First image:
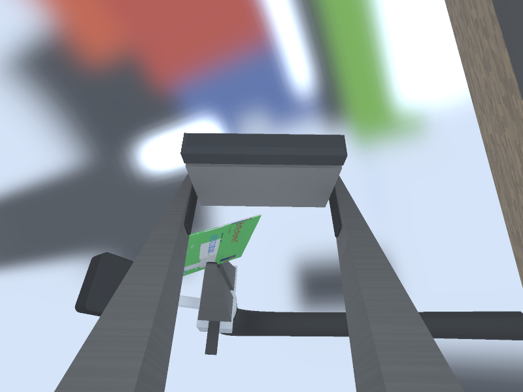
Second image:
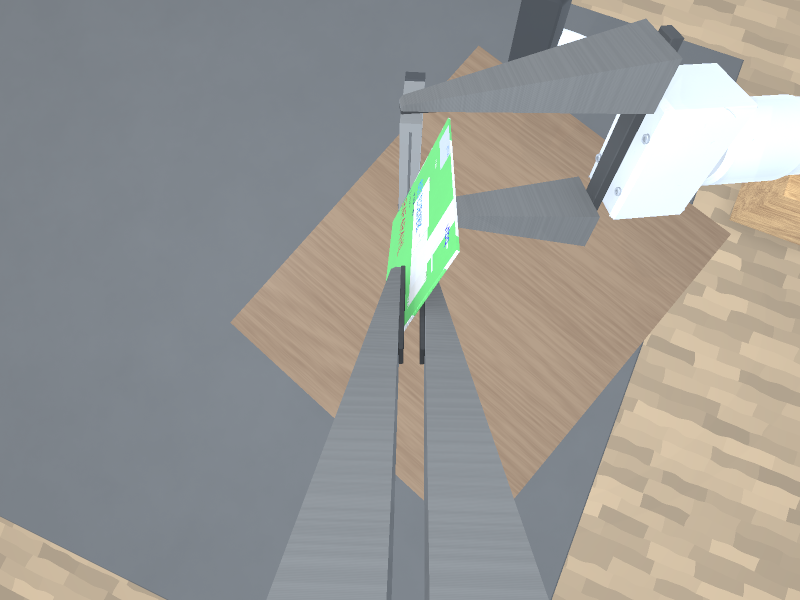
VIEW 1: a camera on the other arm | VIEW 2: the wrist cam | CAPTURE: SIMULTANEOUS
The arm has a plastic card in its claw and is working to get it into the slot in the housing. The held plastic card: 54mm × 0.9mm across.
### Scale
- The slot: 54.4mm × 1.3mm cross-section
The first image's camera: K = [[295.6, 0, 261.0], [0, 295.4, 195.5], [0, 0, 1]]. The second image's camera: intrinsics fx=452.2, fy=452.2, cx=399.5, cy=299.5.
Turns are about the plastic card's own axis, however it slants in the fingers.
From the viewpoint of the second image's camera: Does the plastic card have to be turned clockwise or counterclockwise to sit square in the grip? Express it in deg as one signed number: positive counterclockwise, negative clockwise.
+25
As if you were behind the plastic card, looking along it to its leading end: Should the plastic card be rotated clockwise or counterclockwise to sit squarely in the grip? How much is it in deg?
Counterclockwise, 25 degrees
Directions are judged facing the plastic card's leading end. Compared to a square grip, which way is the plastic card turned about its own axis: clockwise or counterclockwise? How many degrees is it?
Counterclockwise, 25 degrees
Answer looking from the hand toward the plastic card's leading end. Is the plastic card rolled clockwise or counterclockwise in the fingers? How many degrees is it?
Clockwise, 25 degrees
